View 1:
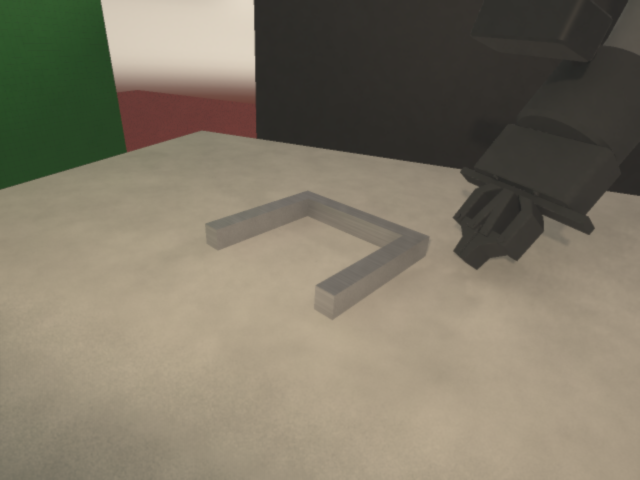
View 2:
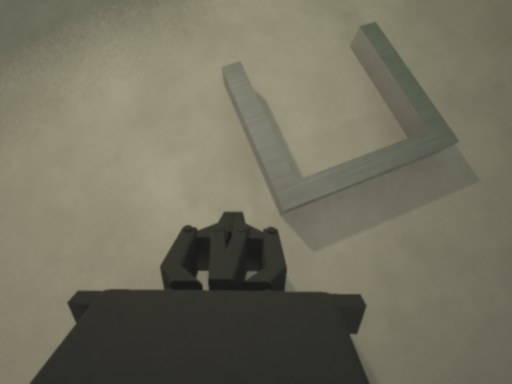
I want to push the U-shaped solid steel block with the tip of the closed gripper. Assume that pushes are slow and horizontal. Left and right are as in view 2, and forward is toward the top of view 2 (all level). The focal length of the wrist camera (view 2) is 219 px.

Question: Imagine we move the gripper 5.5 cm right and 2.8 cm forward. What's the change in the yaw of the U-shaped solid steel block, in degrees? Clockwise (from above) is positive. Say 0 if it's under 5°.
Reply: -11
